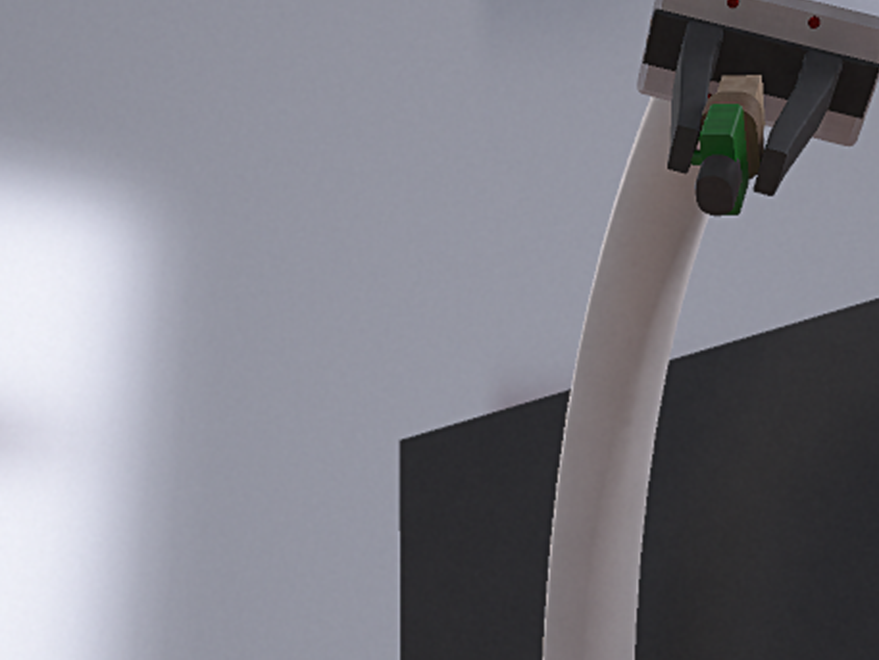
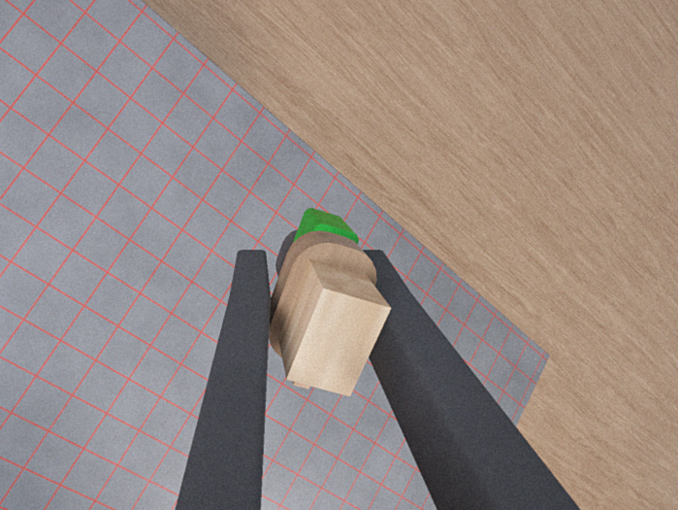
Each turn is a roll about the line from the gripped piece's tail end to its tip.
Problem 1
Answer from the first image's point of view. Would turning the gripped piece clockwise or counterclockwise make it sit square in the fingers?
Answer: Clockwise

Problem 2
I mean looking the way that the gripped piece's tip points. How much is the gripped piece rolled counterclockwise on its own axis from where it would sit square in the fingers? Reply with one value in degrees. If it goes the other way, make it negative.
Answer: -17.2

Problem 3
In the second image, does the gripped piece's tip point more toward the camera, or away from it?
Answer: Away
